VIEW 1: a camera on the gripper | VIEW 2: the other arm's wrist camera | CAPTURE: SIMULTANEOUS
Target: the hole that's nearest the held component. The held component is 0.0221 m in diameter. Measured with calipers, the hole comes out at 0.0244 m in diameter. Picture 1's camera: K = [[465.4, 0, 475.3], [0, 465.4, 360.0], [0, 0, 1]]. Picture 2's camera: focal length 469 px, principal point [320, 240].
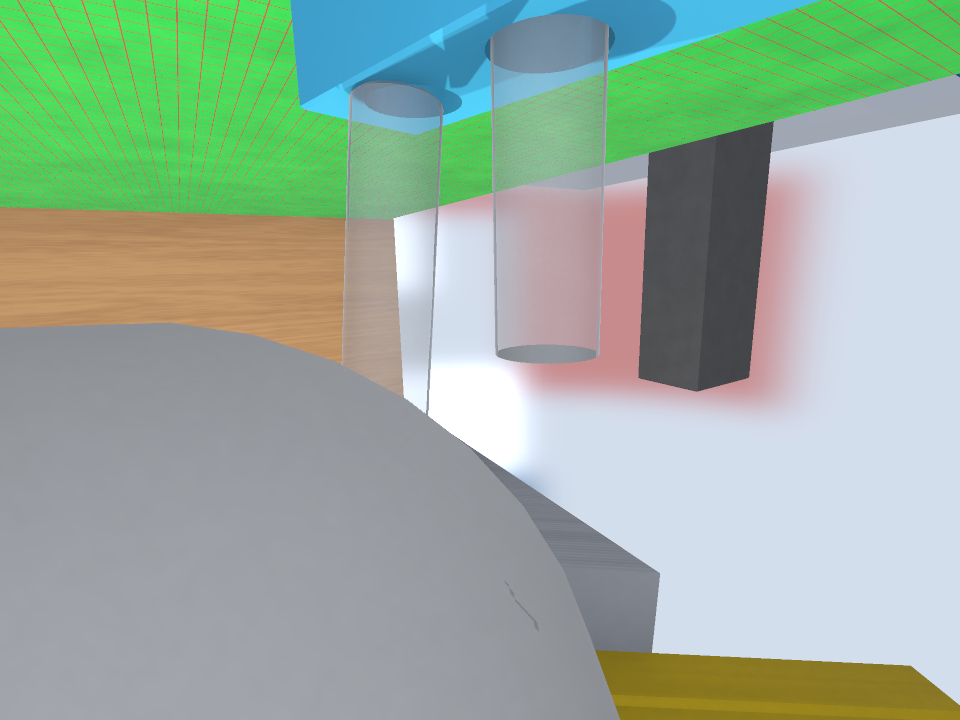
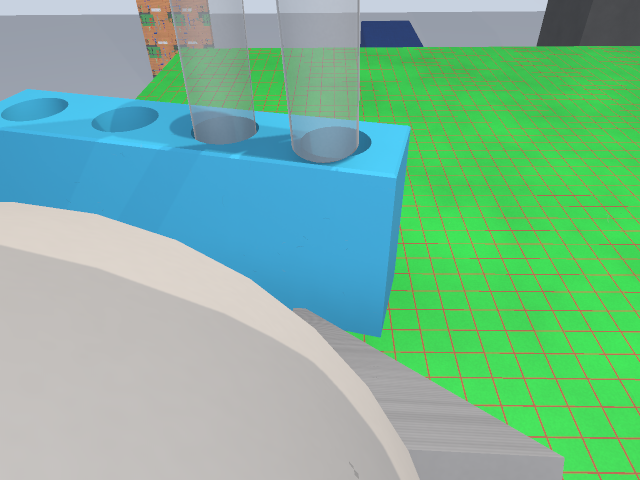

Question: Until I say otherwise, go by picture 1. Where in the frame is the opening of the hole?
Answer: [413, 103]
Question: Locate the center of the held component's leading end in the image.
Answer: [397, 101]
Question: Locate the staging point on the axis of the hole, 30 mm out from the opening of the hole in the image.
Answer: [419, 226]
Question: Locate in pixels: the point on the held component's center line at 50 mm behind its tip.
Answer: [389, 310]
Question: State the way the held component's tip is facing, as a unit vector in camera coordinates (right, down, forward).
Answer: [0.06, -0.99, -0.10]
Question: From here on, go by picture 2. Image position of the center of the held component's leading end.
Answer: [325, 145]
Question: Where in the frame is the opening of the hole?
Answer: [335, 141]
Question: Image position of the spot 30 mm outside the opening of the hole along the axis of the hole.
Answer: [336, 50]
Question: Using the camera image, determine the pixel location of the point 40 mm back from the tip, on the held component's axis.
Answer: [318, 19]
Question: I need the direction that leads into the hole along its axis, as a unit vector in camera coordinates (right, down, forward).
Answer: [0.01, 0.80, 0.61]
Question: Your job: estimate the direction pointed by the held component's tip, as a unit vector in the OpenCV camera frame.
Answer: [0.05, 0.72, 0.70]
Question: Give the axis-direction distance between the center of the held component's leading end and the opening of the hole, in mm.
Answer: 1.4 mm
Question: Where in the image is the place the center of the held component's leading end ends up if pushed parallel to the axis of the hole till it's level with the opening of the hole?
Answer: [325, 149]
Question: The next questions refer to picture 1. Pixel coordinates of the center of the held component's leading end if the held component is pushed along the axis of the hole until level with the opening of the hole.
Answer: [396, 94]
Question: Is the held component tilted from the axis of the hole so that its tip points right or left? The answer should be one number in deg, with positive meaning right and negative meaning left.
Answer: 5
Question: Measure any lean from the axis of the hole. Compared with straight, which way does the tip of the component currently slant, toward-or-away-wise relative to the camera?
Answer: Away from the camera
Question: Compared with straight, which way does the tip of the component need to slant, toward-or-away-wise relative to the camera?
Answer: Toward the camera
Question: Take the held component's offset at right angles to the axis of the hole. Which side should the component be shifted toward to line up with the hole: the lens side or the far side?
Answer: the far side
